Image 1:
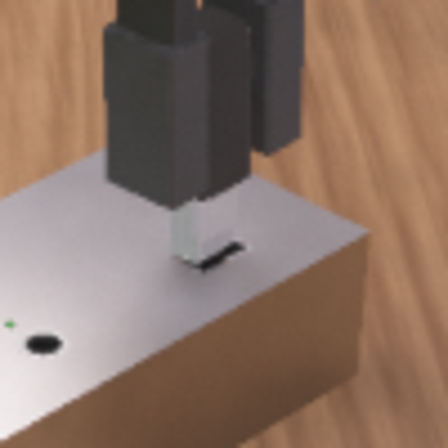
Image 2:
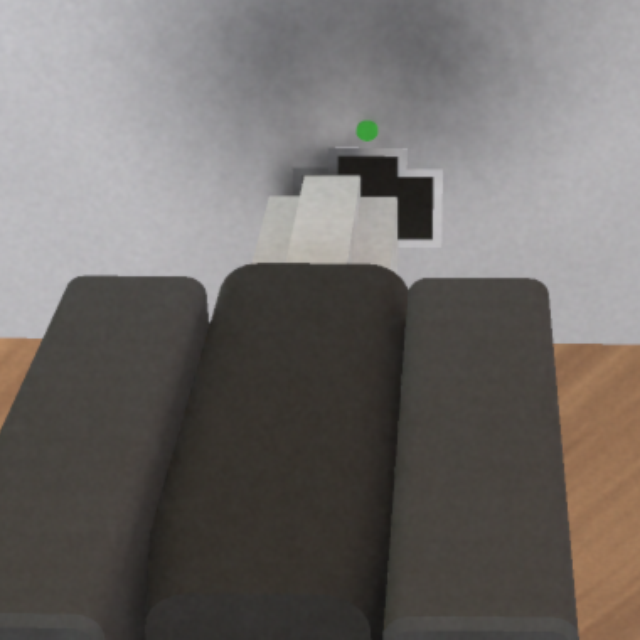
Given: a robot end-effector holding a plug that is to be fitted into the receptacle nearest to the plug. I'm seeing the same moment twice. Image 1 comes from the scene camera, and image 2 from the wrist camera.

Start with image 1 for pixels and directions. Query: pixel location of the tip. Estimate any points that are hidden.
[203, 246]
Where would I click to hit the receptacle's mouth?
[212, 251]
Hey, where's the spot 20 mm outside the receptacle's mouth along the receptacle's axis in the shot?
[217, 161]
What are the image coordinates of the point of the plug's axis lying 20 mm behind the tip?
[203, 154]
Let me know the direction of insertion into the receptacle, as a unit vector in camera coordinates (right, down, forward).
[0.02, 0.83, 0.55]
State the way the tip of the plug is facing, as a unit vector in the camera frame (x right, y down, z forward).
[0.05, 0.84, 0.54]
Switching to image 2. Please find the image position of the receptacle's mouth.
[368, 207]
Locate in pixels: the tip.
[334, 225]
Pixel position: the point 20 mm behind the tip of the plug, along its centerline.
[310, 369]
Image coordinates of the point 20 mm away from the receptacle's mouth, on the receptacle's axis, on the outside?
[354, 353]
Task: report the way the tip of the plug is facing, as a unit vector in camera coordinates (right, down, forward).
[0.01, -0.40, 0.92]
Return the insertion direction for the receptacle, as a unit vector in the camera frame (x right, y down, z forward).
[-0.01, -0.44, 0.90]
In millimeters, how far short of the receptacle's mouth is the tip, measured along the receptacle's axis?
3 mm
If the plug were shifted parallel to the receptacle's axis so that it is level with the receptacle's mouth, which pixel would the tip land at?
[336, 209]
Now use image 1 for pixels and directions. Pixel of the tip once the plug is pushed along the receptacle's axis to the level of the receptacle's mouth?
[202, 258]
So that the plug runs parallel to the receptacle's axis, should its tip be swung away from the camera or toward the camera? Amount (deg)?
Away, 1°
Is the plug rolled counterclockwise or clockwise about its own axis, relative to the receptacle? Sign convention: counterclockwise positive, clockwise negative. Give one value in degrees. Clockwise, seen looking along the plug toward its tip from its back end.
1
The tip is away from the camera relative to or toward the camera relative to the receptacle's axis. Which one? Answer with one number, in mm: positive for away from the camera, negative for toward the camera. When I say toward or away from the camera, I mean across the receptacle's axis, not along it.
-2
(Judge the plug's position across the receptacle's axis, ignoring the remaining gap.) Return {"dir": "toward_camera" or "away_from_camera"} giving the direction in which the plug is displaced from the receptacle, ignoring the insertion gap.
{"dir": "toward_camera"}
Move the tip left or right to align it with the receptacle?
Right
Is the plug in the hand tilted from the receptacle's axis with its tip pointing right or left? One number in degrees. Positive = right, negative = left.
2
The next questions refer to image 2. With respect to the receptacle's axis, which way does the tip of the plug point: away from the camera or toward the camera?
Away
